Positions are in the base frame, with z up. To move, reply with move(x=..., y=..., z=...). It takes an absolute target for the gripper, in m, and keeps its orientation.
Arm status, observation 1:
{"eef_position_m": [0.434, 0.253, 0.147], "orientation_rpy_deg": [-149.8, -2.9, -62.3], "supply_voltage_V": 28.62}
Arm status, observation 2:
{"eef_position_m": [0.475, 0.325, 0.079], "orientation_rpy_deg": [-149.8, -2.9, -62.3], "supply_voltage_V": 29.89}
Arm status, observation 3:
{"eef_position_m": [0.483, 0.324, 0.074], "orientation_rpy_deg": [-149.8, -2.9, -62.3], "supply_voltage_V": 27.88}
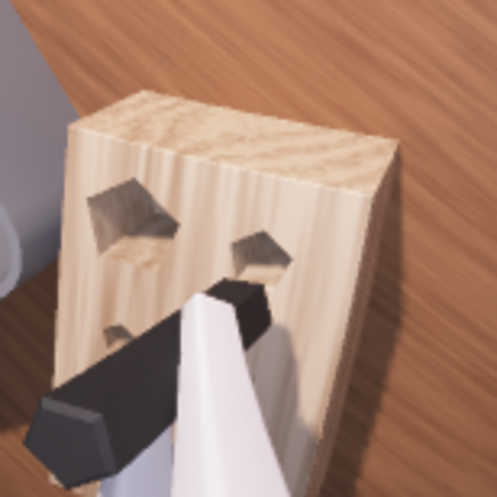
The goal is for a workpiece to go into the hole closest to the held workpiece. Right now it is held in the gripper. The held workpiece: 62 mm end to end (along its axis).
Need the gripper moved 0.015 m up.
move(x=0.483, y=0.324, z=0.089)
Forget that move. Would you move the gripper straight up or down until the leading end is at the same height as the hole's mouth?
move(x=0.483, y=0.324, z=0.062)
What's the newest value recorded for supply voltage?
27.88 V
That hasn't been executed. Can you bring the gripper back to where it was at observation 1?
move(x=0.434, y=0.253, z=0.147)
